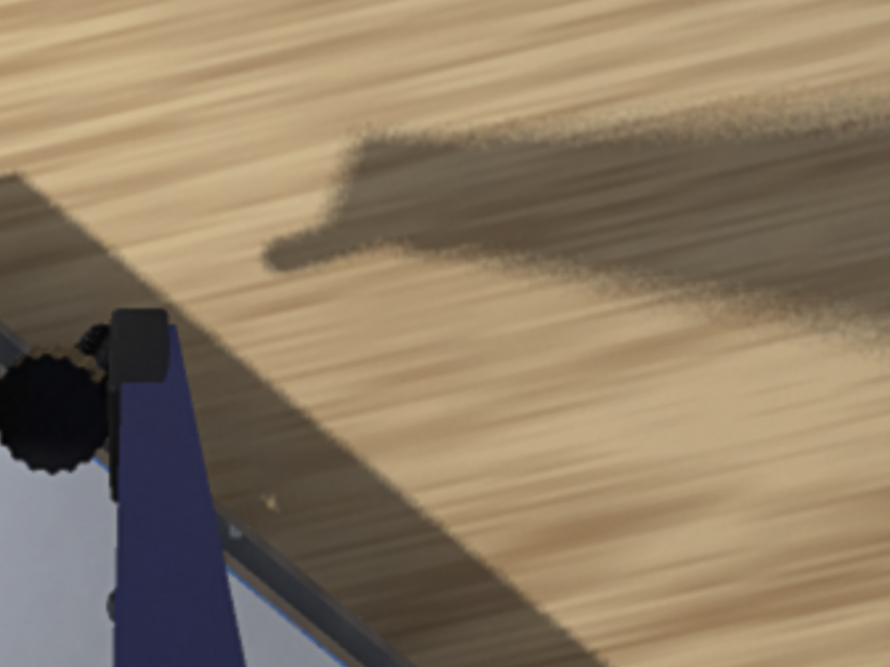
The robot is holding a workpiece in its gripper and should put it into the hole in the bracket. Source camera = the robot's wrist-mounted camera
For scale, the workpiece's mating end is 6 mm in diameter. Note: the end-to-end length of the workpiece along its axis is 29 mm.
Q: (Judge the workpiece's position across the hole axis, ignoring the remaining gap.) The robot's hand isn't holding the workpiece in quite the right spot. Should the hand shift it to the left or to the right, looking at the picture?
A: It should shift it to the right.

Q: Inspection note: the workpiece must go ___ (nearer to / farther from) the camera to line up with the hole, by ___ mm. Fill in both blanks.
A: Farther from, 38.9 mm

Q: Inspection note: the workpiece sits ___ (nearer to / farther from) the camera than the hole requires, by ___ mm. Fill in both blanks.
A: Nearer to, 38.9 mm

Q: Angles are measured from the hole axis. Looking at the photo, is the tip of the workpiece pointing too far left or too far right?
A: It's pointing too far right.
